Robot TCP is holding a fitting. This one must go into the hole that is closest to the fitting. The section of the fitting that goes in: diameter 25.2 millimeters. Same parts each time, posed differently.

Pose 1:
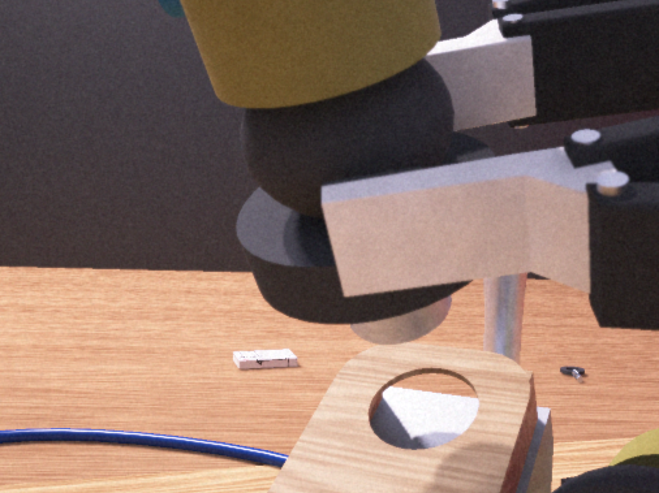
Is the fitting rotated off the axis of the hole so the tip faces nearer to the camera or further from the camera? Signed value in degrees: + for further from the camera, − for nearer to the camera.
-2
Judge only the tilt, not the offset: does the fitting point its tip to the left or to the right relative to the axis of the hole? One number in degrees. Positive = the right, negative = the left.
3
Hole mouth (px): (422, 406)
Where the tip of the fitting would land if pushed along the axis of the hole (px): (421, 398)

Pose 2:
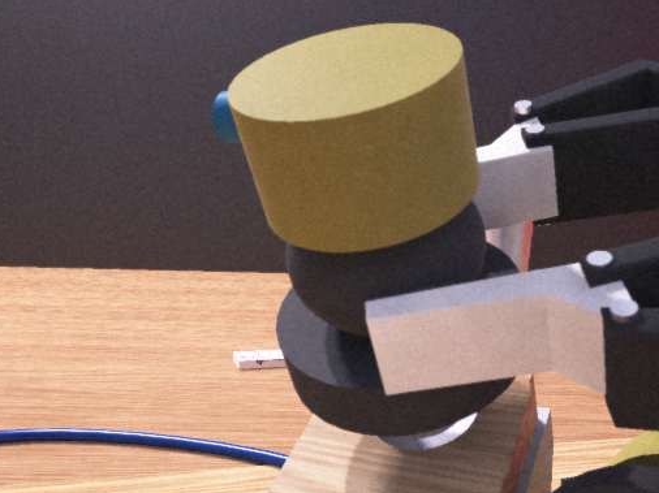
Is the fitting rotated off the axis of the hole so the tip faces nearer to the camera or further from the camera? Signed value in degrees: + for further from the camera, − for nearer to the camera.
0
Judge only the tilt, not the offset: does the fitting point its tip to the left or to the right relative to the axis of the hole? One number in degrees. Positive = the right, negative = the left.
0
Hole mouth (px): (422, 406)
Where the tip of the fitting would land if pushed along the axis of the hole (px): (422, 406)

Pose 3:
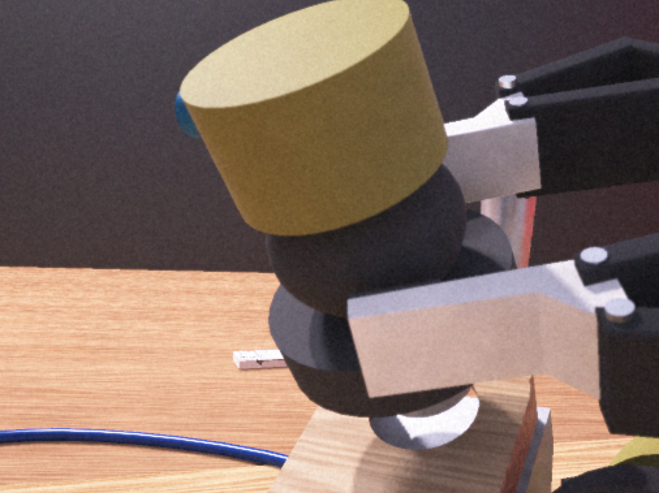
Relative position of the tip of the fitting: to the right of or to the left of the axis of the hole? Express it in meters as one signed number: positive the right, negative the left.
0.0029
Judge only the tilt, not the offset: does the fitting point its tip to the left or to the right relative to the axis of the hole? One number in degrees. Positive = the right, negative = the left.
7
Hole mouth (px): (422, 406)
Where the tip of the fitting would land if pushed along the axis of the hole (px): (433, 402)

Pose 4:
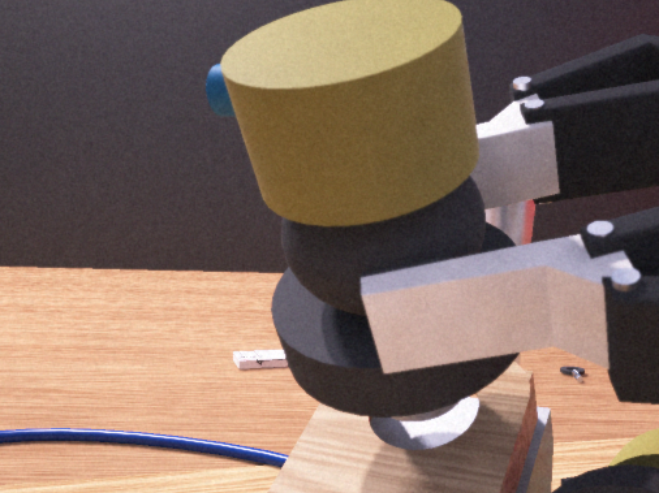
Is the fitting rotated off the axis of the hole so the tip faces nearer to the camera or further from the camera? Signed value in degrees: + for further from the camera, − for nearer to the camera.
0
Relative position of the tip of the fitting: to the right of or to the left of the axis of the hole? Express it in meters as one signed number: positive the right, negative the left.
0.0005
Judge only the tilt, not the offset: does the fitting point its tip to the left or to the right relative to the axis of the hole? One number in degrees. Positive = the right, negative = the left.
0
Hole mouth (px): (422, 406)
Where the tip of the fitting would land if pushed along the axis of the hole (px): (424, 406)

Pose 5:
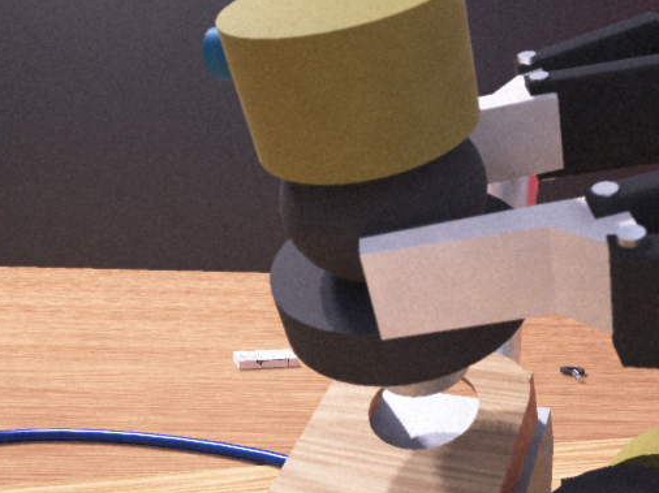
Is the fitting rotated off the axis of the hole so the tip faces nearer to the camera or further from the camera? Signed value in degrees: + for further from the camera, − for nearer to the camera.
-1
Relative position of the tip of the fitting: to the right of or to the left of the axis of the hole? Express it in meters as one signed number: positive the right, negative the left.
0.0023
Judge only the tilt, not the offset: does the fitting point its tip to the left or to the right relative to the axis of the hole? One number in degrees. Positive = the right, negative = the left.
0
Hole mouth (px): (422, 406)
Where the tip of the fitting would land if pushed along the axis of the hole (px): (431, 404)

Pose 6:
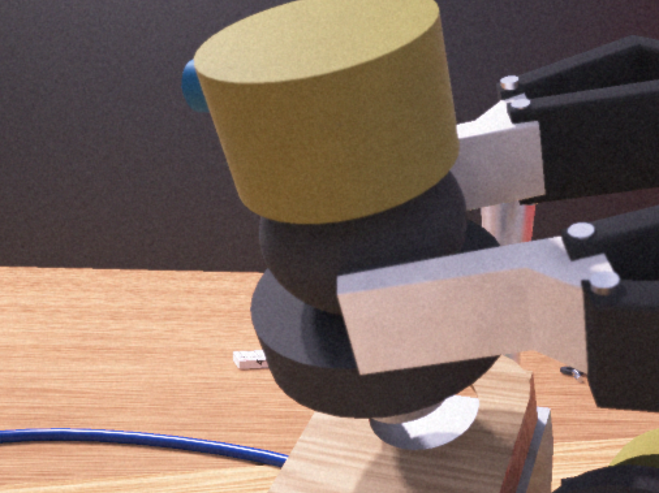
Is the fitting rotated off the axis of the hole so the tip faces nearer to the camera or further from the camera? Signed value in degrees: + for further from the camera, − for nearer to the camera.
0
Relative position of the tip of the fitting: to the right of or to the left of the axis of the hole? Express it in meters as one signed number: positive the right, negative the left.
-0.0035
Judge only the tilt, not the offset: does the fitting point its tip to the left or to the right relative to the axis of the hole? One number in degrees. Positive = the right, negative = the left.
0
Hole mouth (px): (422, 406)
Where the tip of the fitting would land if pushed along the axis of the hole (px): (410, 414)

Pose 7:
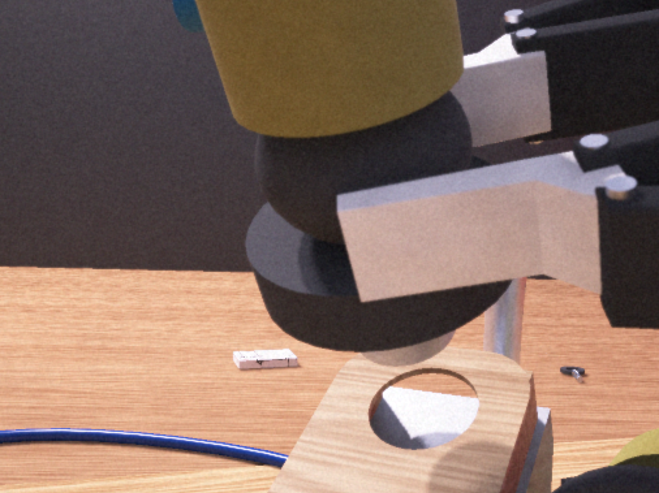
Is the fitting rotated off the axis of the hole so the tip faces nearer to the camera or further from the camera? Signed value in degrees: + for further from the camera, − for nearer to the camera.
0
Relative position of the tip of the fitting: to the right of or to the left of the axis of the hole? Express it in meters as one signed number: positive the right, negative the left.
0.0000
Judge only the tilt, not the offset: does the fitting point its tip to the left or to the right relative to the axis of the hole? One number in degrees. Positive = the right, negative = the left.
0
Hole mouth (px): (422, 406)
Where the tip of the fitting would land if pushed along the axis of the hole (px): (422, 406)

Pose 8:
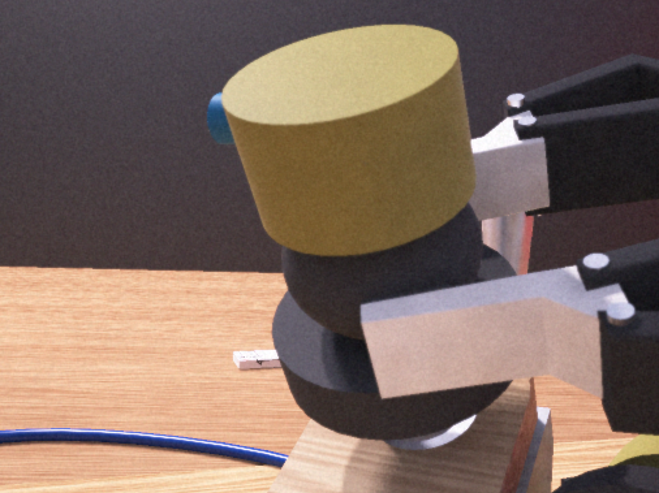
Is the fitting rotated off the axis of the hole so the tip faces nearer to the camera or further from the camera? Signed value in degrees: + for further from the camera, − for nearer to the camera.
0
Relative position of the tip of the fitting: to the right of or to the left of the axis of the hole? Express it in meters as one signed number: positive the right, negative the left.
-0.0009
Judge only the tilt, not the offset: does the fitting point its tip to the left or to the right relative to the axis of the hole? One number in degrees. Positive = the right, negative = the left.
0
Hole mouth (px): (422, 406)
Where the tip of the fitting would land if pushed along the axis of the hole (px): (419, 409)
